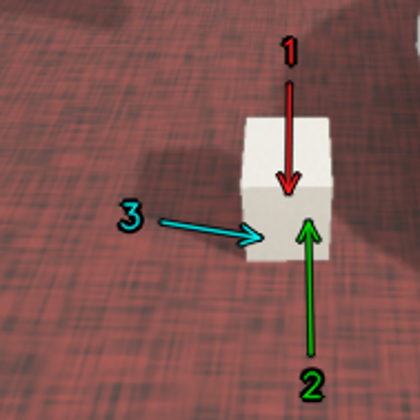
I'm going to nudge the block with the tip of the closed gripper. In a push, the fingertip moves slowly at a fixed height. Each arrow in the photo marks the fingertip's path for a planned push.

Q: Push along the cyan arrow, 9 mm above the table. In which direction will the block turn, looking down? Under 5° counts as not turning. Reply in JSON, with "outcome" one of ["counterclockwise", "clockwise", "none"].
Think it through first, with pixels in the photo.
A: The push goes from (161, 222) to (259, 237).
In the photo, it goes mostly right.
The center of mass is at (287, 189). Projected to the push's height, it's at (287, 200).
The push's line passes below the center of mass.
Pushing right, below the center of mass, turns it counterclockwise.
Answer: {"outcome": "counterclockwise"}
